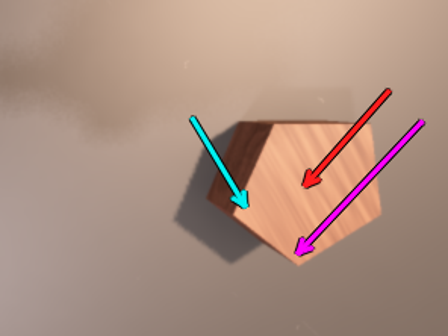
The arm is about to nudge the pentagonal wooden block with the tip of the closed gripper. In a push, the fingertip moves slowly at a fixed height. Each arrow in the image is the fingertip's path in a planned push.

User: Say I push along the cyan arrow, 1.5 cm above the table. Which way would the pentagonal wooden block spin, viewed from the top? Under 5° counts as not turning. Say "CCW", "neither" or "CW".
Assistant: CCW
